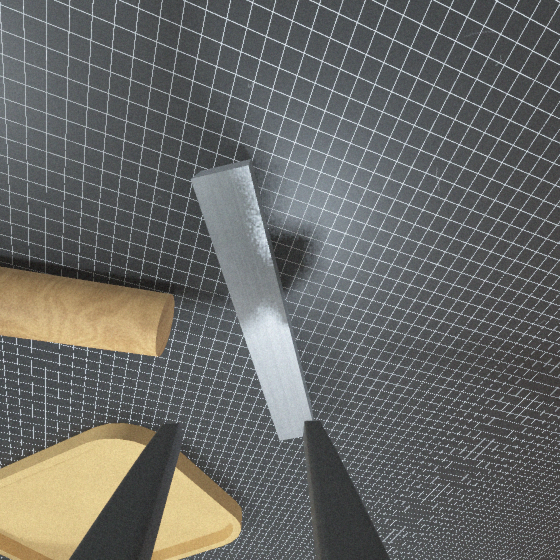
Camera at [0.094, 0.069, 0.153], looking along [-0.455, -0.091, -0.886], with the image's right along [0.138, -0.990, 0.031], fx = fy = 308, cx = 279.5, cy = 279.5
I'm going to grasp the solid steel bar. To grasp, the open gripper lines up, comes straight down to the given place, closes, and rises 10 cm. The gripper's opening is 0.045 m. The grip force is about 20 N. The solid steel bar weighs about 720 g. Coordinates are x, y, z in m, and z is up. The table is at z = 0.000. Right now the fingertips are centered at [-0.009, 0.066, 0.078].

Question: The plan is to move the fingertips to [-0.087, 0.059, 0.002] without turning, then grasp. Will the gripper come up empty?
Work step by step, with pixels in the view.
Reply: Open fingertips: [220, 408] and [284, 407]
Their height above the table: 0.002 m
Way in: a finger hits the solid steel bar at [291, 427].
Answer: Yes
